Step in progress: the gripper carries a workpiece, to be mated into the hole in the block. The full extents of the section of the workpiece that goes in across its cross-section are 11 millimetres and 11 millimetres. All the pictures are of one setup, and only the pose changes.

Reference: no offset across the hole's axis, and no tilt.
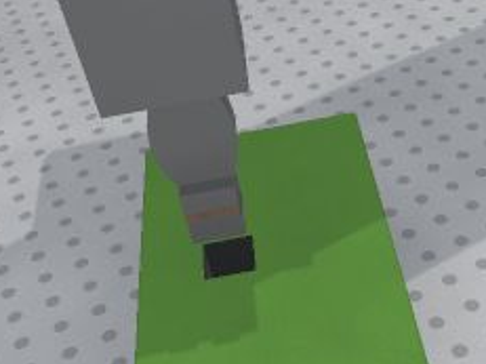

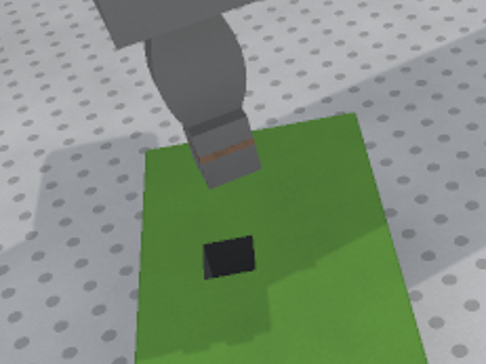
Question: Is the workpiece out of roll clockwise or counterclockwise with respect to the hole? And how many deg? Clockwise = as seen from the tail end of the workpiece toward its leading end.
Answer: Counterclockwise, 15°
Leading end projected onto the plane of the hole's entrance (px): (250, 253)
